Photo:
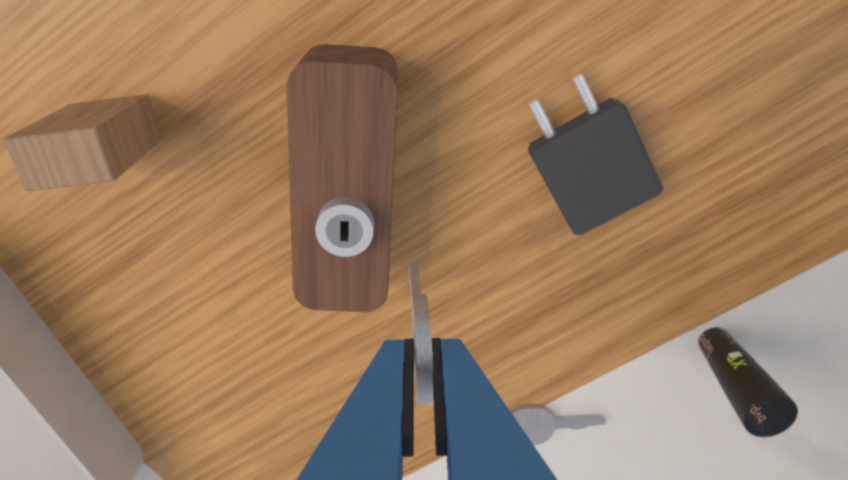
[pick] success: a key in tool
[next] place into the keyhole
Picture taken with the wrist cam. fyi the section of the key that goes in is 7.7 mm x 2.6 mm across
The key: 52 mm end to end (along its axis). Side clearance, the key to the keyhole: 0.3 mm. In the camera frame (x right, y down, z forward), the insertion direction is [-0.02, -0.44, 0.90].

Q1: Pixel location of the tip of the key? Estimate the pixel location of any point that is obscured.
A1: [413, 268]
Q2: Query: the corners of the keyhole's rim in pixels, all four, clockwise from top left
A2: [339, 220], [348, 221], [348, 241], [339, 241]
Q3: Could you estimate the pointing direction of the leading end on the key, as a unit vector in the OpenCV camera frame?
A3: [-0.07, -0.47, 0.88]
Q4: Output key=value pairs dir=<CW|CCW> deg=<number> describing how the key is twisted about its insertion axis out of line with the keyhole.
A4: dir=CCW deg=5
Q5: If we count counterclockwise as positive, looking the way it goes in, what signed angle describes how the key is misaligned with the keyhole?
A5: 5°
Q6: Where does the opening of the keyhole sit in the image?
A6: [344, 231]
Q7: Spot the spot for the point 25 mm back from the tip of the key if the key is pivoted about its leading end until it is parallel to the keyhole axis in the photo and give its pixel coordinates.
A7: [414, 313]
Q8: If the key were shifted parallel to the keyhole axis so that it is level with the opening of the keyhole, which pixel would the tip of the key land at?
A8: [412, 211]
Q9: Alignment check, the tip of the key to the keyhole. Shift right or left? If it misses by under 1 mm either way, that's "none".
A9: Left
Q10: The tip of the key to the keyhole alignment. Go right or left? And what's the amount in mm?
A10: 23.7 mm left
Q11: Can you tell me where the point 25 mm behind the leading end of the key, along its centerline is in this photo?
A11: [418, 316]
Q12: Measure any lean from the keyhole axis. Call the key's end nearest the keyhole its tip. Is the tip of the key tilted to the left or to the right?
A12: The tip is tilted to the left.
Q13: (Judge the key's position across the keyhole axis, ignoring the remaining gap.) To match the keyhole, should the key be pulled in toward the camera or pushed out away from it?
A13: Pushed out
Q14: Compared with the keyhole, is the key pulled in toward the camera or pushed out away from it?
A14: Pulled in
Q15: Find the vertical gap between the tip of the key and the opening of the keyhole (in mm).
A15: 42.5
